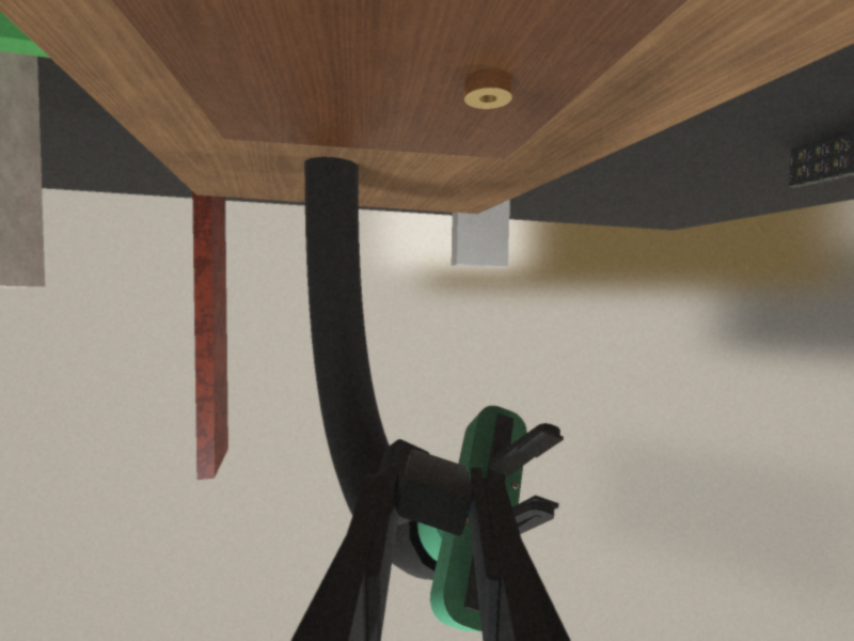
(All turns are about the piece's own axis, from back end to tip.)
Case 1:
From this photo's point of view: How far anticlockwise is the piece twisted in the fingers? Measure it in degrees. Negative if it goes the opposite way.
-17
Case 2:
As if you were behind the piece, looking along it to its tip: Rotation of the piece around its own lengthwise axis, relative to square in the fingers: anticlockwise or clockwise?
Clockwise
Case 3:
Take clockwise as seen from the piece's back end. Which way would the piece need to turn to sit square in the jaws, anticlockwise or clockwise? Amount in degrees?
17° anticlockwise
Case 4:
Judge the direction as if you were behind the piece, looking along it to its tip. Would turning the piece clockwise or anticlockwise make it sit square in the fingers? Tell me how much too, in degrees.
17° anticlockwise
